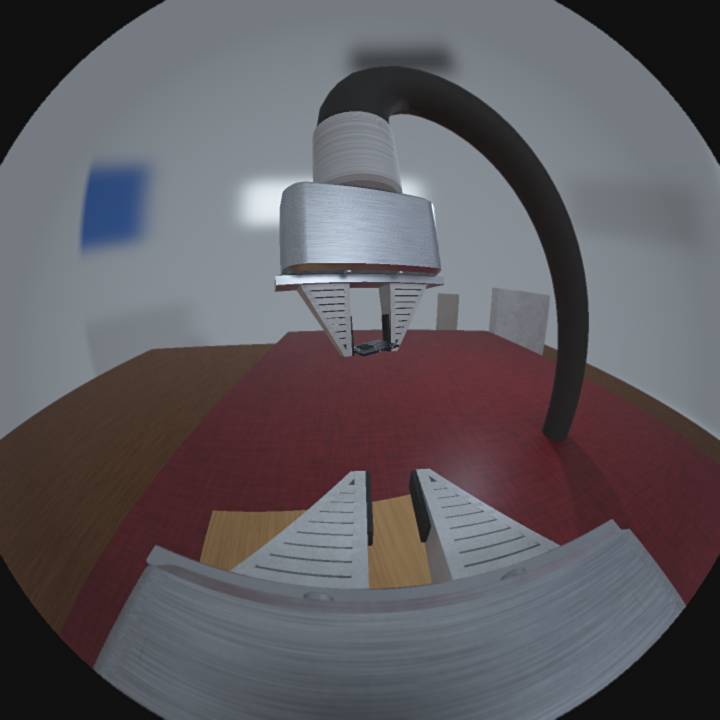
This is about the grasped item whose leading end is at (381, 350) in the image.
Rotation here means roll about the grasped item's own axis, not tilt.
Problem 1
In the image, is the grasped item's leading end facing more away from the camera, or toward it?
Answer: Toward
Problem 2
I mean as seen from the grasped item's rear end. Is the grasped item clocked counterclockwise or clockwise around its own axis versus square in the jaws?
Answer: Clockwise
